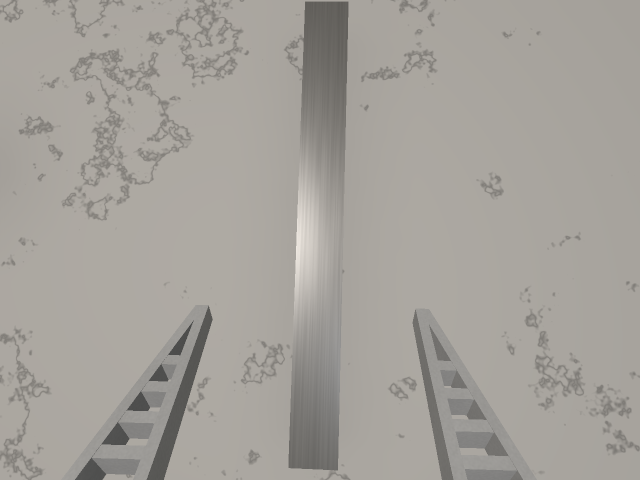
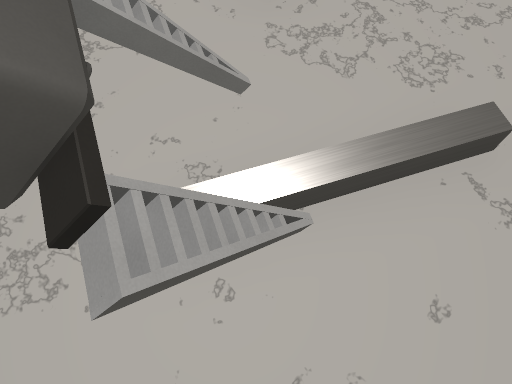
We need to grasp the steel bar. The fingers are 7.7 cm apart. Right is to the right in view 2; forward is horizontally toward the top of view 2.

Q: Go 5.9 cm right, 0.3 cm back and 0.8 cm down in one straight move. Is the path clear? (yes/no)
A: yes
